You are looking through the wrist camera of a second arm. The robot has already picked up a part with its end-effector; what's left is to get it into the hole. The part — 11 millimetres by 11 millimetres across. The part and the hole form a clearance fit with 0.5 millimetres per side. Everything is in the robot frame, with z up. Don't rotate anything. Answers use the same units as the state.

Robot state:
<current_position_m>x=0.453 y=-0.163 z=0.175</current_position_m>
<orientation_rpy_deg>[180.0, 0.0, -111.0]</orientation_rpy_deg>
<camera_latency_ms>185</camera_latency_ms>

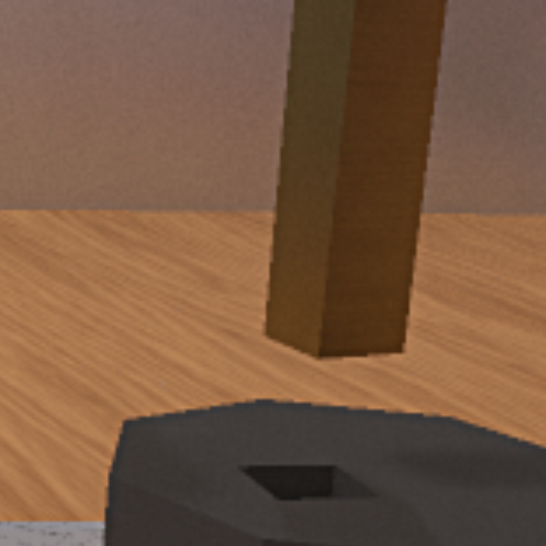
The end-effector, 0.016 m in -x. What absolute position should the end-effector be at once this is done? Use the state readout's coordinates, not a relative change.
x=0.437 y=-0.163 z=0.175
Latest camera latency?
185 ms
